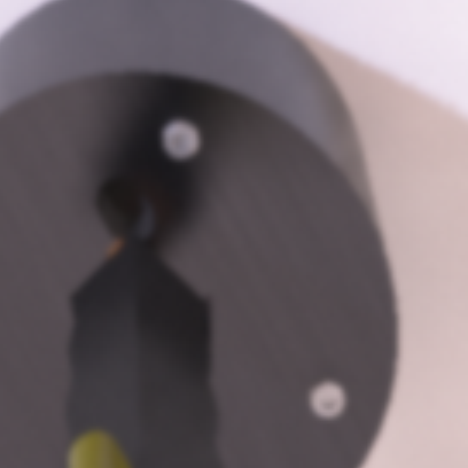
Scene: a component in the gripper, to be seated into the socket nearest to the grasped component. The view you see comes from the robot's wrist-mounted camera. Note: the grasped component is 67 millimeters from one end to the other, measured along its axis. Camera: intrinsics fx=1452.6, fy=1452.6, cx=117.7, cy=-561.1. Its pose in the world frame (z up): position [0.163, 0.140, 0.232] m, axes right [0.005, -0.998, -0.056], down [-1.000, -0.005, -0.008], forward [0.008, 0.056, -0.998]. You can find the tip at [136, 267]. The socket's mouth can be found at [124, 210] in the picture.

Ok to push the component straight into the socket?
No. Tilt the component's rear end 3.7 degrees left, pivoting on its tip. Twist it 15.7 degrees clockwise, as seen from its rear end. Shift the component 2.2 mm left and 4.7 mm towards the camera. Then push it straight in.
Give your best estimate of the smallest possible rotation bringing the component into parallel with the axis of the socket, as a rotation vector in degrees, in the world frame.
[-4, 0, 0]
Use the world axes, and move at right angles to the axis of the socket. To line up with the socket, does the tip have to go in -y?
no
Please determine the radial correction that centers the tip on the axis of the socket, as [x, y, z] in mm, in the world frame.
[4.9, 1.8, 0.0]
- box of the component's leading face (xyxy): [107, 238, 166, 297]
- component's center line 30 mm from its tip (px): [142, 433]
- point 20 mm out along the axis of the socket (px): [115, 303]
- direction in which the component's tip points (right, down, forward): [-0.01, 0.00, 1.00]
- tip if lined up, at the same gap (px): [122, 227]
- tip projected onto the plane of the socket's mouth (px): [138, 249]
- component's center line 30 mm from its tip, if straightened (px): [124, 431]
